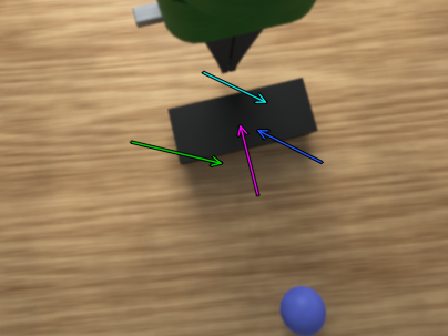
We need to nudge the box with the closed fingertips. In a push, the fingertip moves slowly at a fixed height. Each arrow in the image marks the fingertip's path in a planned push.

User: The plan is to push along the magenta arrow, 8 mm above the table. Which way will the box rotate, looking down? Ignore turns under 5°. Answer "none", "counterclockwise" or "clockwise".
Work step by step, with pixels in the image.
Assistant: The push goes from (257, 194) to (240, 126).
In the image, it goes mostly up.
The center of mass is at (240, 122).
The push's line passes through the center of mass.
Pushing up, through the center of mass, slides it with almost no turn.
Answer: none
